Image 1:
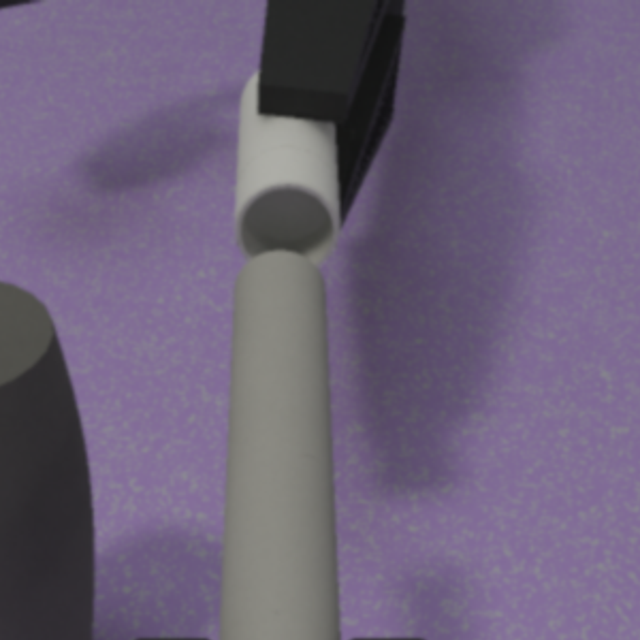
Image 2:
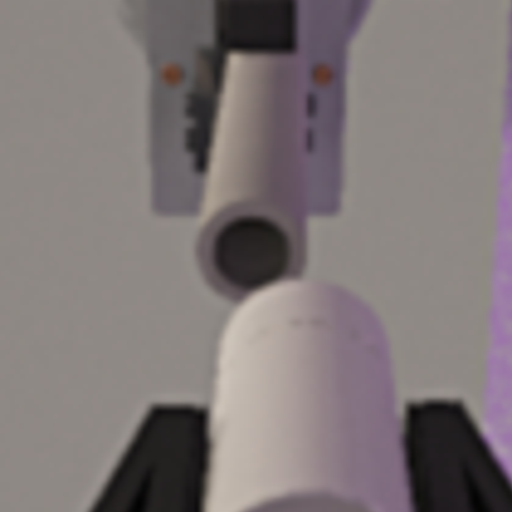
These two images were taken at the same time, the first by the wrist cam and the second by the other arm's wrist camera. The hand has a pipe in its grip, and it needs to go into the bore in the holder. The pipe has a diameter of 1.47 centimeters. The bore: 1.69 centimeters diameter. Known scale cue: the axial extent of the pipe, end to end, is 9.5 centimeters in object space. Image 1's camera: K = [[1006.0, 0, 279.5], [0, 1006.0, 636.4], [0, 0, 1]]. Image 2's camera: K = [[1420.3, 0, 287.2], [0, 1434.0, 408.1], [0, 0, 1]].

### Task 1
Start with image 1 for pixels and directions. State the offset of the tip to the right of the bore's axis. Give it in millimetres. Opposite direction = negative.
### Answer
-1.2

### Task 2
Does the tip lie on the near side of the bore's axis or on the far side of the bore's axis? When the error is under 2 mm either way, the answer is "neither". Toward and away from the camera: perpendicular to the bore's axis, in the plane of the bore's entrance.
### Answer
near side

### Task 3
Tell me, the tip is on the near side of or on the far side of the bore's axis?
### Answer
near side
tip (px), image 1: [279, 291]
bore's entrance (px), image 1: [287, 232]
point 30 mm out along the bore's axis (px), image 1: [287, 336]
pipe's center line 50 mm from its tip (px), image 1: [279, 525]
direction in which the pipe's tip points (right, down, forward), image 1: [0.00, -0.81, 0.58]
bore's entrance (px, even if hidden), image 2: [305, 357]
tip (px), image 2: [251, 253]
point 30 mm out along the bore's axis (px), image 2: [303, 256]
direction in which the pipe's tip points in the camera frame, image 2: [-0.01, 0.47, -0.88]
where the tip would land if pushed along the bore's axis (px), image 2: [245, 345]
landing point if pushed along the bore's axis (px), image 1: [280, 196]
